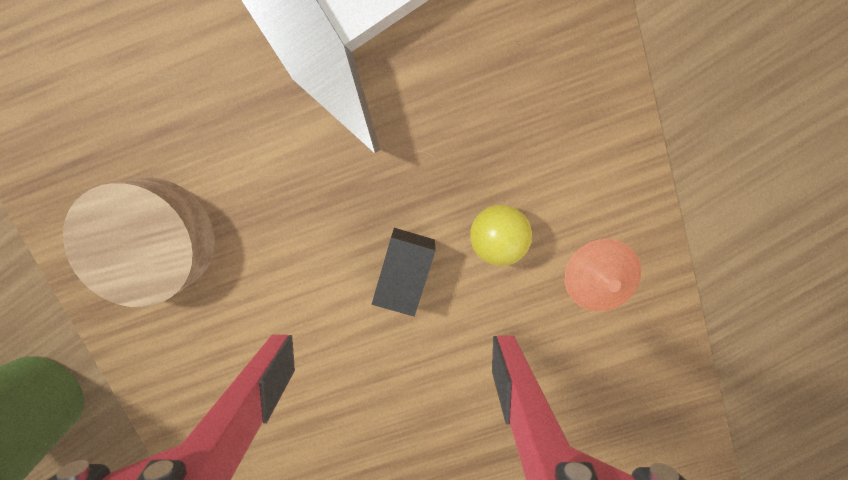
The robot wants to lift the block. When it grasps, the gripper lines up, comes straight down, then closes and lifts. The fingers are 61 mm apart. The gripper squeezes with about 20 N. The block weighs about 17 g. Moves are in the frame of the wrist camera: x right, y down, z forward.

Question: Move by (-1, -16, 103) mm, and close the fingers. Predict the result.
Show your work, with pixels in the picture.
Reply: Open fingertips: (348, 274) and (462, 274)
Their height above the table: 8 mm
Way in: clear.
The fingers overlap it by 15 mm from their tips.
Width at the pads: 26 mm
Once gripped, the pads press on it about 5° from head-on.
Weight: about 17 g
Center of mass: (404, 271), 3 mm horizontally from the middle of where it's gripped
The pads can hold that.
Answer: It's held firmly, and lifts cleanly.
